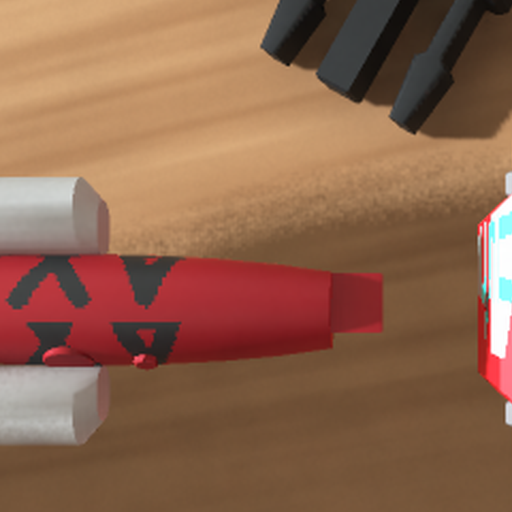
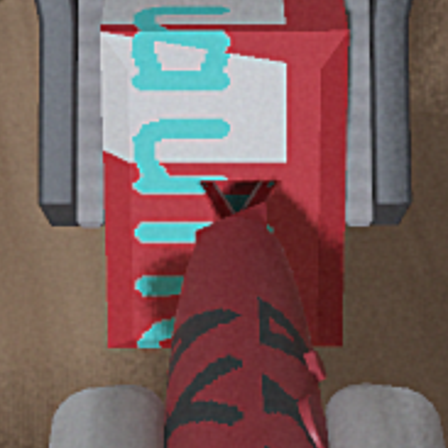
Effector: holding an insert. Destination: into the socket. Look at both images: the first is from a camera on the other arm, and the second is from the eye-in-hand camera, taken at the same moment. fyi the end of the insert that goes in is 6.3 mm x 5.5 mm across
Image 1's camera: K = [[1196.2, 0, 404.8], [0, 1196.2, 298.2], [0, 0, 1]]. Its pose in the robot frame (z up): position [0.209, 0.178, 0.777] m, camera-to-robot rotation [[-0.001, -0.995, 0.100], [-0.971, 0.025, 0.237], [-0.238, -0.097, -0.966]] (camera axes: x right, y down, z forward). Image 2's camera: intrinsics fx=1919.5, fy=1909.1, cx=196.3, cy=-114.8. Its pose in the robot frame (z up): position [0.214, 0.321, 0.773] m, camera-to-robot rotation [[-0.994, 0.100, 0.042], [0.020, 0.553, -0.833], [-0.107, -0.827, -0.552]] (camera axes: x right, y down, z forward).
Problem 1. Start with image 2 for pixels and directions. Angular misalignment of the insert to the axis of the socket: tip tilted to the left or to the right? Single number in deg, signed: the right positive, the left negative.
0
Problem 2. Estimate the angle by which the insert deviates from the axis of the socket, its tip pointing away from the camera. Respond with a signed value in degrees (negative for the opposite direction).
0
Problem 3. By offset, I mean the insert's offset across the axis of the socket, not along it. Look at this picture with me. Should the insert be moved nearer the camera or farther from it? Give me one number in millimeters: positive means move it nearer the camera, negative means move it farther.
-3.0 mm
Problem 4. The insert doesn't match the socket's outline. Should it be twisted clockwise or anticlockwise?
clockwise
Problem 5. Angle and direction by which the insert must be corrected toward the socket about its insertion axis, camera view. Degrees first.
25° clockwise
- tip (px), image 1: (383, 310)
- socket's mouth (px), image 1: (487, 309)
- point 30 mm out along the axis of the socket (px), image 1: (188, 309)
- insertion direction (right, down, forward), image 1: [1.00, 0.00, 0.01]
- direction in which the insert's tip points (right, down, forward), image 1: [1.00, 0.00, 0.01]
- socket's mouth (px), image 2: (237, 203)
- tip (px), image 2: (239, 232)
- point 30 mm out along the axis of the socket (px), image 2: (243, 405)
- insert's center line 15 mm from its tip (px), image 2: (242, 334)
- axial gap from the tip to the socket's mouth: 10.5 mm
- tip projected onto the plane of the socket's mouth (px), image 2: (238, 171)
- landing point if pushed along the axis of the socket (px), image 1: (490, 310)
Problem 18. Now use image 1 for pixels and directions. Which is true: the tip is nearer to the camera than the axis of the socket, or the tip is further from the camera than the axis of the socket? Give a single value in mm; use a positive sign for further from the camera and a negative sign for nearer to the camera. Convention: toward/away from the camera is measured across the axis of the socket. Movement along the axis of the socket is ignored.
-3.0
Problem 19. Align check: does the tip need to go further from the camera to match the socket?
yes
